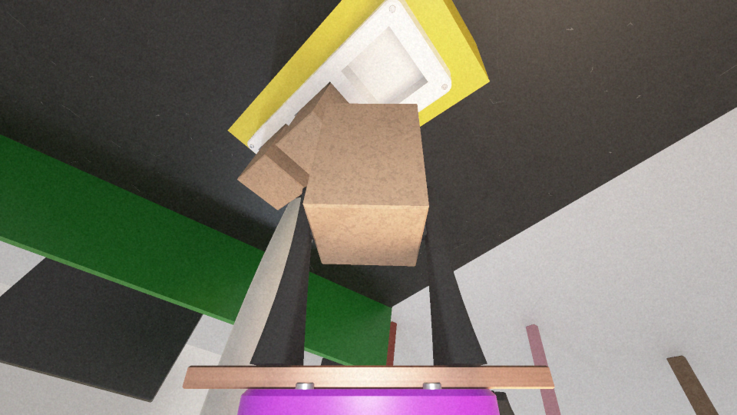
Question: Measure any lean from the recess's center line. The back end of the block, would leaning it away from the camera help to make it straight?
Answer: No
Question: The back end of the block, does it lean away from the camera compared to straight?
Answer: Yes
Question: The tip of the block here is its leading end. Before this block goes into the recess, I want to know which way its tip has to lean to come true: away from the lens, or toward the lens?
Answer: Away from the lens
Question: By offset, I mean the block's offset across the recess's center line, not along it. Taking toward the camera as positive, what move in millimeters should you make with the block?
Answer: 2.4 mm
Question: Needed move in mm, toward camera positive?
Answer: 2.4 mm
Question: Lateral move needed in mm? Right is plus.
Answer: -4.0 mm
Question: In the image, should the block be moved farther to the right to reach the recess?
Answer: No
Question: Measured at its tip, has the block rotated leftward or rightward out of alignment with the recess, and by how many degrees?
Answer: Leftward, 8°
